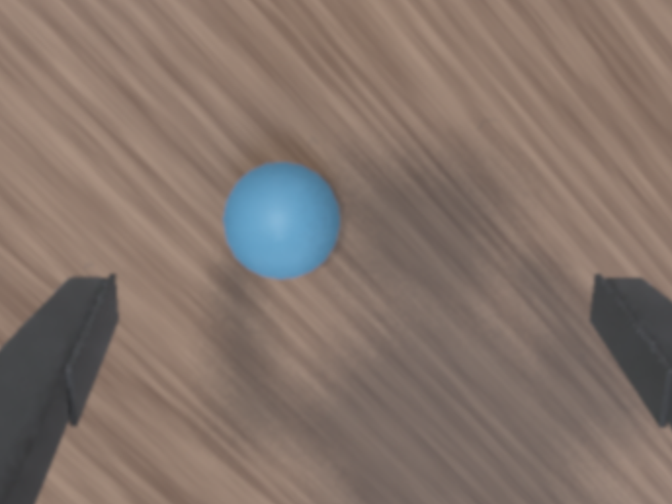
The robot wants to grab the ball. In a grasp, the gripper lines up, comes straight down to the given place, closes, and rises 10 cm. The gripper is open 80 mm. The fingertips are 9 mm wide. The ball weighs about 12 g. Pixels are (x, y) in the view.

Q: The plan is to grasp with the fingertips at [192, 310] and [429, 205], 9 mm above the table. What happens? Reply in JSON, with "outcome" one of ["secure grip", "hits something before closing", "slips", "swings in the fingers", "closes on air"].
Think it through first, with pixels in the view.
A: Way in: clear.
The fingers overlap it by 17 mm from their tips.
They meet a corner or a slope.
That's too steep for friction to hold.
Answer: {"outcome": "slips"}
